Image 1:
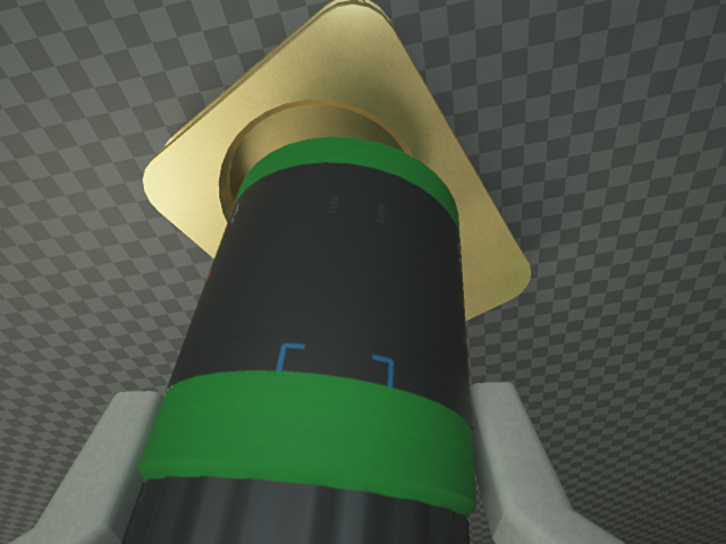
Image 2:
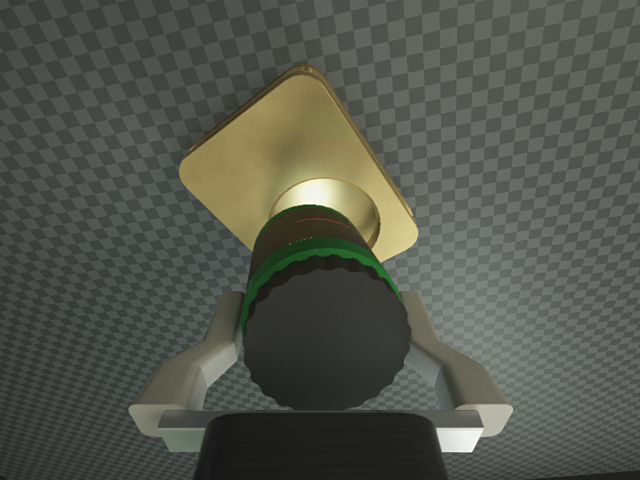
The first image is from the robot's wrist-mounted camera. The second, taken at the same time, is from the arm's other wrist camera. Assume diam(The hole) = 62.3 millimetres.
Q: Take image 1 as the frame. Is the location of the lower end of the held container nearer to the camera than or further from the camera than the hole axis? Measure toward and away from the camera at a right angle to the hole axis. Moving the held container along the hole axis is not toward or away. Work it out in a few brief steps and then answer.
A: Image 1: leading end at [348, 222], hole at [322, 203]
Image 2: leading end at [308, 256], hole at [324, 228]
Let g be the gap along the axis, d the offset away from image 1's camera, and s the offset to the right in image 1
s ≈ 8.3 mm
In image 1 it looks 4.2 mm out along the axis: 0.49 g + 0.87 d - 0.05 s = 4.2
In image 2 it looks 15.6 mm out along the axis: 0.56 g - 0.82 d - 0.08 s = 15.6
Solving: g = 20.2 mm, d = -6.1 mm
Final answer: nearer
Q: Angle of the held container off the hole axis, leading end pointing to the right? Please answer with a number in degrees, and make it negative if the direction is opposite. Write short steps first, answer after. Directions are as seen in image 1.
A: Leading end at [348, 222]
50 mm back along its center line: [323, 396]
If it were straight, that would be at [349, 360]
The difference has a component of 22.5 px to the left
At about 4.98 px/mm, that's 22.5 / 4.98 = 4.5 mm
Its tail end leans asin(4.5 / 50) = 5° that way, so its leading end points to the right
Final answer: 5
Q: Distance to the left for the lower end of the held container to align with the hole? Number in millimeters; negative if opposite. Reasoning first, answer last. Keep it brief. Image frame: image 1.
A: Leading end at [348, 222], hole at [322, 203]
Gap along the axis ≈ 20.2 mm
Pushed straight in, it lands at [348, 189]
Its miss has a component of 25.5 px to the right
Scale that way ≈ 3.09 px/mm
Offset = 25.5 / 3.09 = 8.3 mm
Final answer: 8.3
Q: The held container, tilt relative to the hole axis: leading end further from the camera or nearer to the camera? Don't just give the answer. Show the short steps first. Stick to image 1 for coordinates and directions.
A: Leading end at [348, 222]
50 mm back along its center line: [323, 396]
If it were straight, that would be at [349, 360]
The difference has a component of 47.2 px further from the camera
At about 3.14 px/mm, that's 47.2 / 3.14 = 15.0 mm
Its tail end leans asin(15.0 / 50) = 17° that way, so its leading end points nearer to the camera
Final answer: nearer
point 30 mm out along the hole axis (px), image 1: [317, 257]
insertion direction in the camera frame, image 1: [-0.03, -0.61, 0.79]
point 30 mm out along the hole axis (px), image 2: [324, 260]
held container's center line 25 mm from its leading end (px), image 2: [312, 275]
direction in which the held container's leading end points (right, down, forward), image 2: [-0.11, -0.31, 0.94]
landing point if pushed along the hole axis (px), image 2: [309, 235]
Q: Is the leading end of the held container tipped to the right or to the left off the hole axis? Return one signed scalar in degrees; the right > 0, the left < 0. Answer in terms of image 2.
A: -6
